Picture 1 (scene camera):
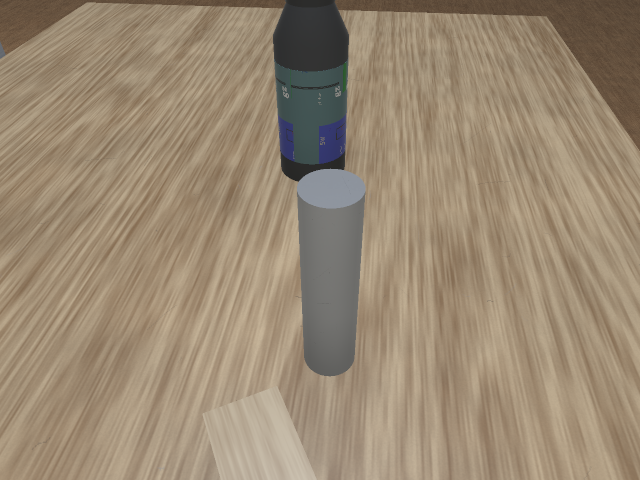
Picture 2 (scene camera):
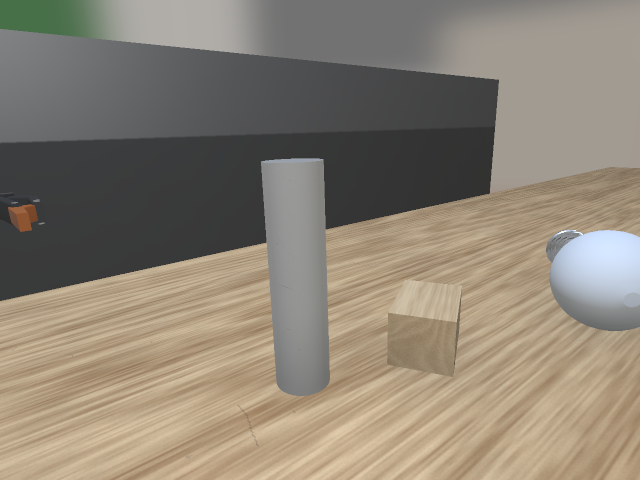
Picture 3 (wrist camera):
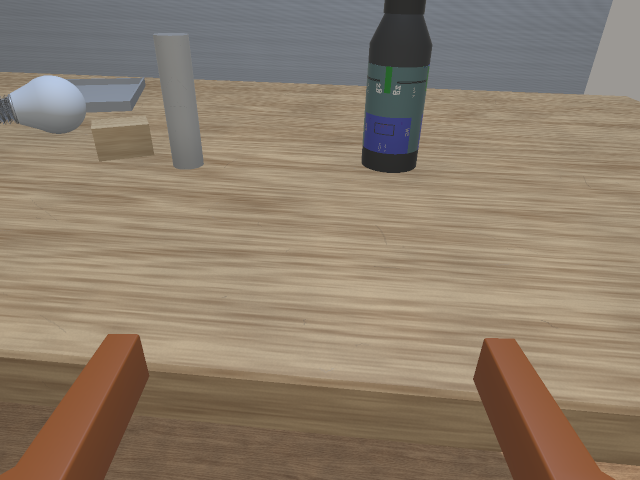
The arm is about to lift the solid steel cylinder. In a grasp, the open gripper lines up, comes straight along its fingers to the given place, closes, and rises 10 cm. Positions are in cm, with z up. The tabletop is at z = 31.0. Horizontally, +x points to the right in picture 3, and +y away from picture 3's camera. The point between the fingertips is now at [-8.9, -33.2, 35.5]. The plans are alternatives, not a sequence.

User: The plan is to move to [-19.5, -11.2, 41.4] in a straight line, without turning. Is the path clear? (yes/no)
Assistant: yes

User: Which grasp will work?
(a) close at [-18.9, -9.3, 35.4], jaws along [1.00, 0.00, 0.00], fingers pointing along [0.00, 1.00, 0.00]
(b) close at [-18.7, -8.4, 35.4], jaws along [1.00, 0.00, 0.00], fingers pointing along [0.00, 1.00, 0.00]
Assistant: (b)

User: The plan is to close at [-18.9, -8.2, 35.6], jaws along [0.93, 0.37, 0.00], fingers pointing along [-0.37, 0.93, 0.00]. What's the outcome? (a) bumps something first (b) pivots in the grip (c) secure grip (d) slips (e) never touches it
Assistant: c

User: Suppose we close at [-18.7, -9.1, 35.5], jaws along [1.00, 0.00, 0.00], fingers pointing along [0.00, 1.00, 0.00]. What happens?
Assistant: It slips out as the fingers close.

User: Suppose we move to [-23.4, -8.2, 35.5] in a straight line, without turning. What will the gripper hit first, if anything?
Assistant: The solid steel cylinder

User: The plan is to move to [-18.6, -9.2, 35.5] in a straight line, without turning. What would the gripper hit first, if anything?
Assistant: Nothing

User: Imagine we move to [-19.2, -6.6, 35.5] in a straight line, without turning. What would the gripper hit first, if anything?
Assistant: Nothing
